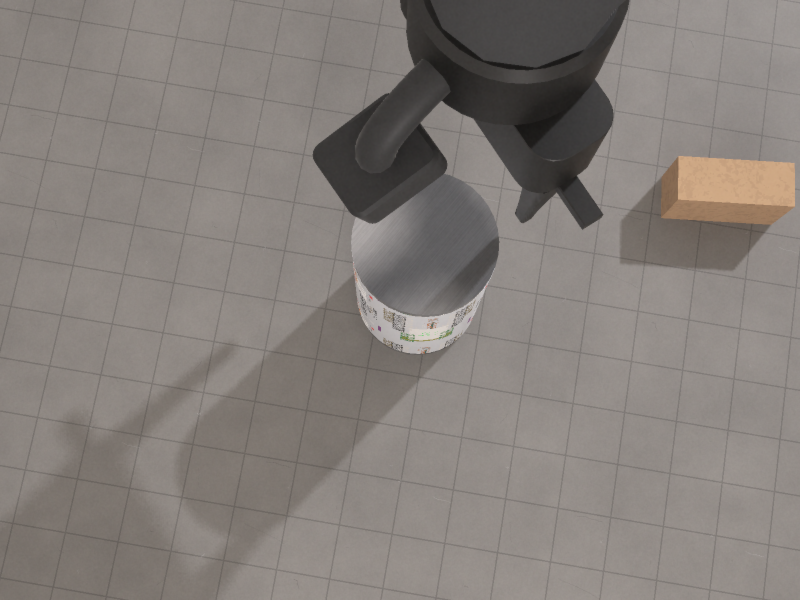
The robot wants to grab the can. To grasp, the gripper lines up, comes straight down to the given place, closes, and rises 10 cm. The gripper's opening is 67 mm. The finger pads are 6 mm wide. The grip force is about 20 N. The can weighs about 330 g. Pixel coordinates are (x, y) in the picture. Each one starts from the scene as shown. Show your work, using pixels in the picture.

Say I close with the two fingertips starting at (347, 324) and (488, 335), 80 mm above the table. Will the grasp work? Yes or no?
Way in: clear.
The fingers overlap it by 42 mm from their tips.
They meet a corner or a slope.
That's too steep for friction to hold.
Answer: No

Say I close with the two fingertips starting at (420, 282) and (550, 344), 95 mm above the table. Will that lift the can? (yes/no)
Way in: a finger hits the can at (417, 273).
Answer: no
